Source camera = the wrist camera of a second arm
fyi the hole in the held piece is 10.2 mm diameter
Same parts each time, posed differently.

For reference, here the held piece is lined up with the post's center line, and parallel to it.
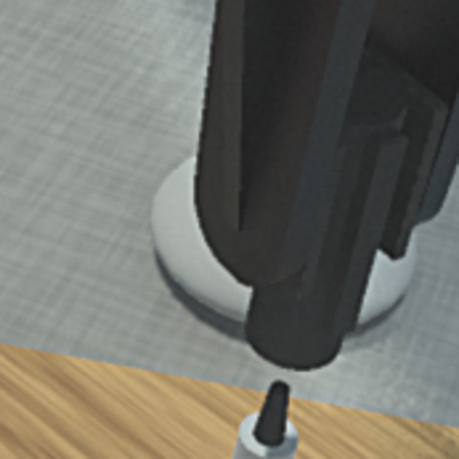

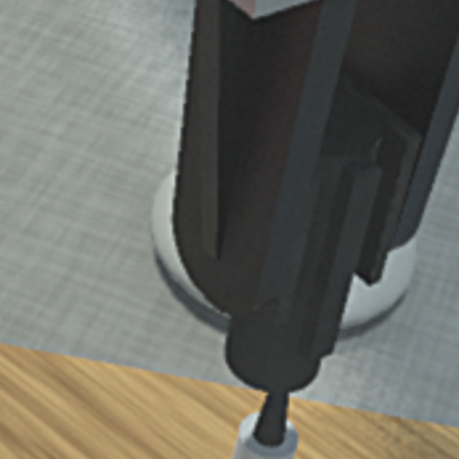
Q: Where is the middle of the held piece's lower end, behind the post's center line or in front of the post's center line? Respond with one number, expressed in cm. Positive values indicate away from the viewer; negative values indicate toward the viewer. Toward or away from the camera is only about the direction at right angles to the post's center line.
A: -0.07
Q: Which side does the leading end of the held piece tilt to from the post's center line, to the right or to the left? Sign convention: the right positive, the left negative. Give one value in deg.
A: 0
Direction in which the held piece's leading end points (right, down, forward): [-0.05, 0.77, 0.63]

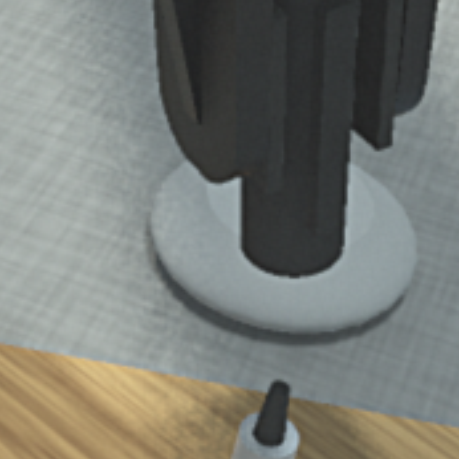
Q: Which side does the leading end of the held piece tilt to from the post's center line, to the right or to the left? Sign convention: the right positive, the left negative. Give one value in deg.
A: 8
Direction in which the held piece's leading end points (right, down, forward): [0.08, 0.79, 0.61]

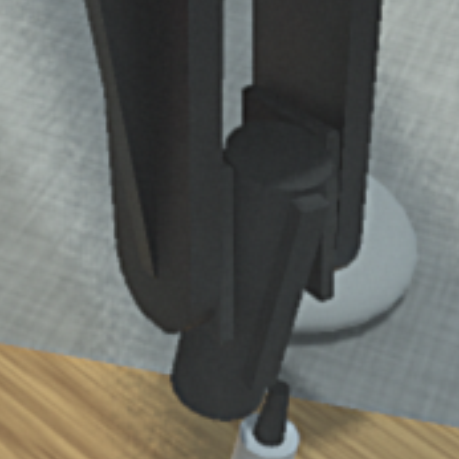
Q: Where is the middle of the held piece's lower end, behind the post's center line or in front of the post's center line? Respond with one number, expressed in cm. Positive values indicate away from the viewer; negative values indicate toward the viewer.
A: -0.36
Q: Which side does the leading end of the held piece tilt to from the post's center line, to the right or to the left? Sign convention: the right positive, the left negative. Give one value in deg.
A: -2
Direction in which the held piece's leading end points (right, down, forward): [-0.10, 0.78, 0.62]

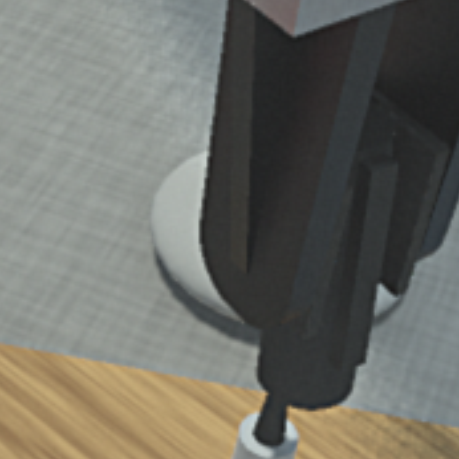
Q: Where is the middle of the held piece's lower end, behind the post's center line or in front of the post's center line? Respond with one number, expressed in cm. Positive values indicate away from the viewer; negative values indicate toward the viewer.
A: -0.17
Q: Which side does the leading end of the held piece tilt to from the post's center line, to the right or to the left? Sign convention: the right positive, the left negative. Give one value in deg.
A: 5
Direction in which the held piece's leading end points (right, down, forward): [0.00, 0.83, 0.55]

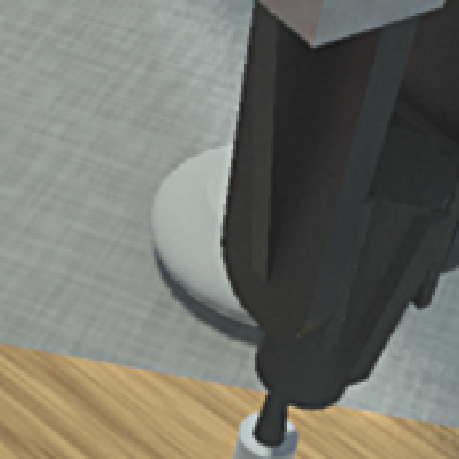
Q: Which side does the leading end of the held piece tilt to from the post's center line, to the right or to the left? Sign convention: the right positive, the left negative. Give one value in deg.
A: -8
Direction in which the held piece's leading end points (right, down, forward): [-0.16, 0.70, 0.70]

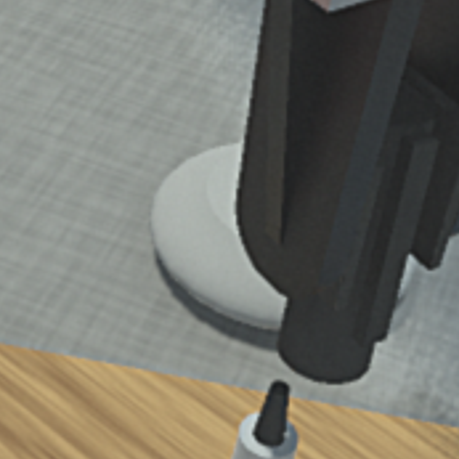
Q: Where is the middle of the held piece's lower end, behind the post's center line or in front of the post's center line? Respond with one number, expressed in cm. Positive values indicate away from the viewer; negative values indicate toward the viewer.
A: 0.57
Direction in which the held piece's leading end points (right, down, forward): [-0.08, 0.85, 0.52]

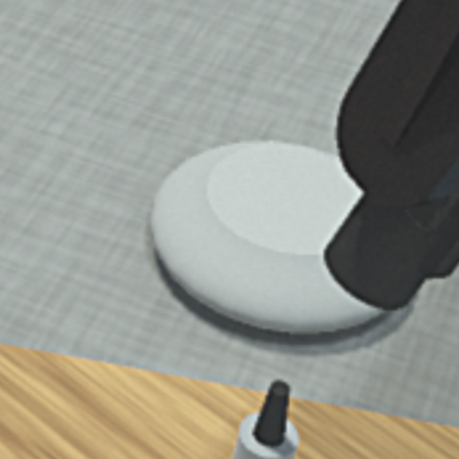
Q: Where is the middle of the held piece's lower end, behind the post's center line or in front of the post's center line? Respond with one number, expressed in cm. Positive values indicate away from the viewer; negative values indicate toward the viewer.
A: 0.79
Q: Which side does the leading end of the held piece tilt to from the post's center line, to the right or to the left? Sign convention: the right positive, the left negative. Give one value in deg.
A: -17
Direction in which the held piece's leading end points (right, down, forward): [-0.36, 0.74, 0.57]
